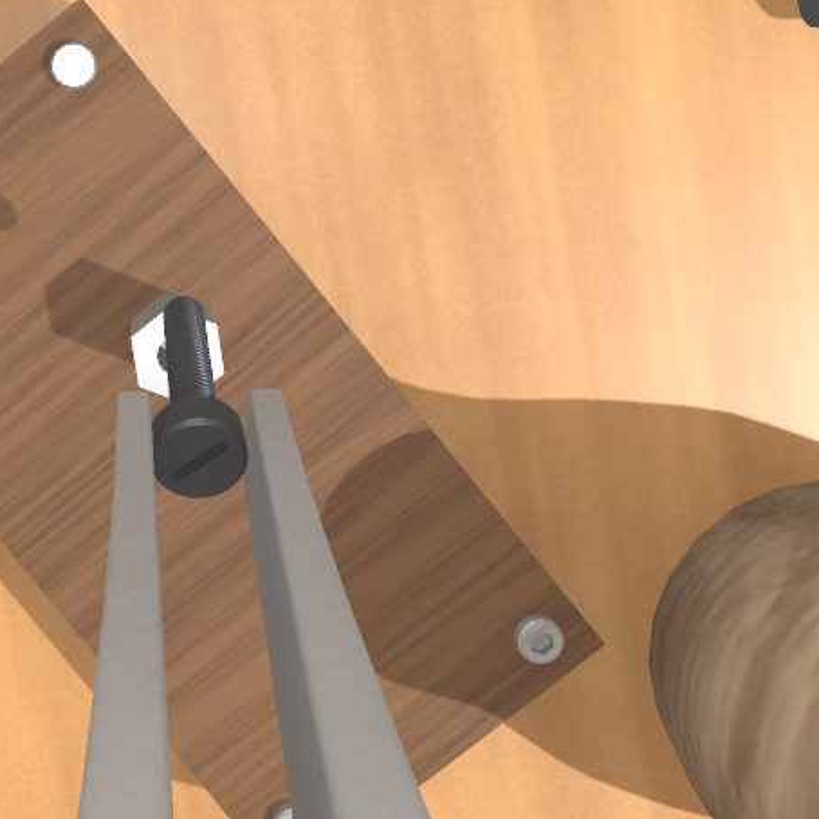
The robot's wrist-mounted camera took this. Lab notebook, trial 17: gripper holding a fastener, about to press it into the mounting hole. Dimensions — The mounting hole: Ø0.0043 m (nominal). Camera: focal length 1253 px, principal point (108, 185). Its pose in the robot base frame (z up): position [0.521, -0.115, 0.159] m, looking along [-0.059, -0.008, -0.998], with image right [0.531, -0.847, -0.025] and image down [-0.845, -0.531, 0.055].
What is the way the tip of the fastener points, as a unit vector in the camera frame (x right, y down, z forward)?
[0.00, -0.40, 0.91]

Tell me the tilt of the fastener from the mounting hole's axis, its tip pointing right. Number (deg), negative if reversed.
-1

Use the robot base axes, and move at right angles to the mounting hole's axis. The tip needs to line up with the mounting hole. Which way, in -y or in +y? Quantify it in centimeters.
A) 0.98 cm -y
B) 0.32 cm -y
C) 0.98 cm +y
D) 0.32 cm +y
B

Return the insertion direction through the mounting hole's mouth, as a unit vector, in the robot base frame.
[0.00, 0.00, -1.00]

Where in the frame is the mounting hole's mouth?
(177, 355)

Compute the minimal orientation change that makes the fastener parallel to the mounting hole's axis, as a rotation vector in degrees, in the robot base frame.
[-12, 17, 0]

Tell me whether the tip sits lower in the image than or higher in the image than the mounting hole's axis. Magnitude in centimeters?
higher, 0.62 cm

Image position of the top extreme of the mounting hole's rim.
(177, 335)

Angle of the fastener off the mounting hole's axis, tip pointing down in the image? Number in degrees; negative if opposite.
-21

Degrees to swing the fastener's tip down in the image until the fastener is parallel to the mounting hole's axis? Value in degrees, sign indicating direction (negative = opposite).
21

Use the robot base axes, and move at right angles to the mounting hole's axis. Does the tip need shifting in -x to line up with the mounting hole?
yes

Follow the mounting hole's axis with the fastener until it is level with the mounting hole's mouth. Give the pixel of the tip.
(179, 295)

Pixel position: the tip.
(183, 313)

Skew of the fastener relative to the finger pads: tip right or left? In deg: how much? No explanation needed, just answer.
0°
